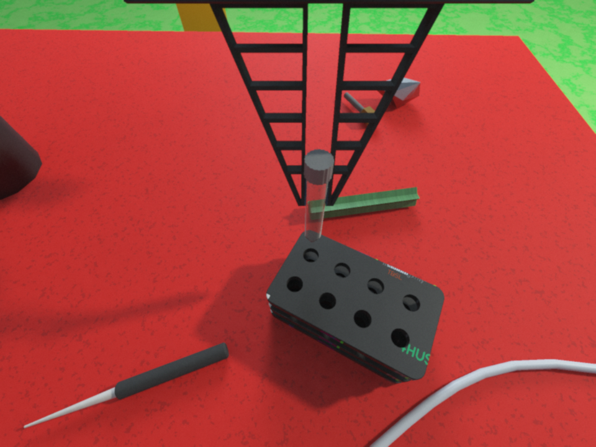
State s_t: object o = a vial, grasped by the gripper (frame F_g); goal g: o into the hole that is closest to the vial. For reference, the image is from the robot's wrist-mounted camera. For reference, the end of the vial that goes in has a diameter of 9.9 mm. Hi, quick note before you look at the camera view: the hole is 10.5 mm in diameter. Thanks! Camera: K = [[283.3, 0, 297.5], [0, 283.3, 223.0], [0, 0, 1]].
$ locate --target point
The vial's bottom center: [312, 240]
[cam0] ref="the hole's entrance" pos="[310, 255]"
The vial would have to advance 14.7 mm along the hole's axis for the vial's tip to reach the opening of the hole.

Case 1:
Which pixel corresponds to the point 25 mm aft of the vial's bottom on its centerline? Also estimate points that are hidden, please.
[314, 218]
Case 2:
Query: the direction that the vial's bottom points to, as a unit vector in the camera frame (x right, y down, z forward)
[0.00, 0.53, 0.85]
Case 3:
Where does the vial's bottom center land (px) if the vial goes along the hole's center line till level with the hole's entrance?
[311, 251]
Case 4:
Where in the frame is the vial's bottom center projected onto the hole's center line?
[311, 244]
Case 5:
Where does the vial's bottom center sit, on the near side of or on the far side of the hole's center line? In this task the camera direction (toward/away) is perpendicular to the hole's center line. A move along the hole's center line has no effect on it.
far side
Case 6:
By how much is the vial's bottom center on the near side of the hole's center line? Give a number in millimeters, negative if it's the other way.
-2.8
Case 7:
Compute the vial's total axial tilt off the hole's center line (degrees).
0
